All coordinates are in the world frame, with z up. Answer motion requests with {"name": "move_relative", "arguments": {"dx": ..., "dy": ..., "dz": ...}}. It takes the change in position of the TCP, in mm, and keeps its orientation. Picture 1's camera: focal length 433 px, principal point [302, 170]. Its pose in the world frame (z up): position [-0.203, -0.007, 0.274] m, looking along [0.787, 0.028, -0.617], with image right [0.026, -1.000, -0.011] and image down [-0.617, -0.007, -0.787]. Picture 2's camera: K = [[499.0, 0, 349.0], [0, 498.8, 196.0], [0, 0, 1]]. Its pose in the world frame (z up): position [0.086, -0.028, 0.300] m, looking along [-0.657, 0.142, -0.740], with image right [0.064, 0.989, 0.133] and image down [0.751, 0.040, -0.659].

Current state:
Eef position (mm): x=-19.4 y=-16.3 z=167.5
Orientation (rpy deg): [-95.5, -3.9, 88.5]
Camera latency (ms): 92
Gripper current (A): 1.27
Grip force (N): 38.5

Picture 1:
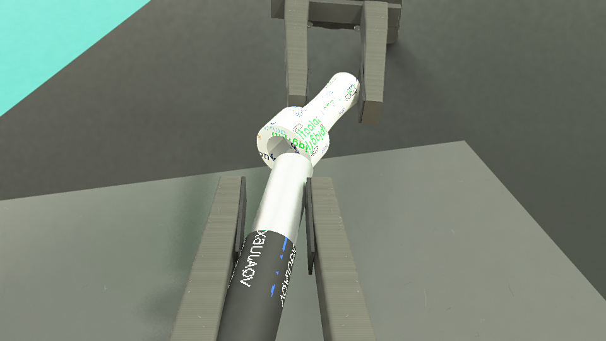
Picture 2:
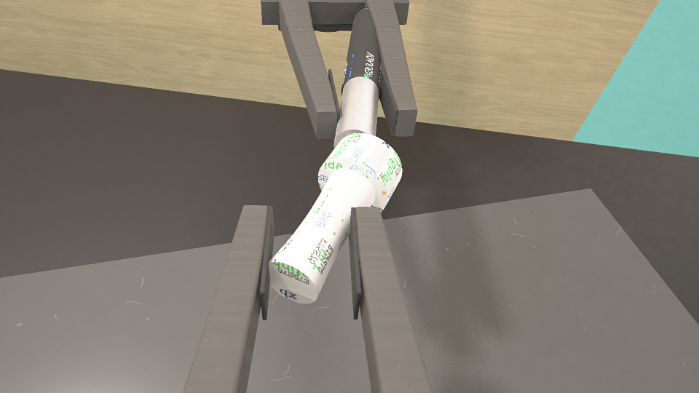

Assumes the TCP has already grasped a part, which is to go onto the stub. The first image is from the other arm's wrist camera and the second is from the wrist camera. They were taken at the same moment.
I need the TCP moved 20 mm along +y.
{"name": "move_relative", "arguments": {"dx": 0.0, "dy": 20.0, "dz": 0.0}}
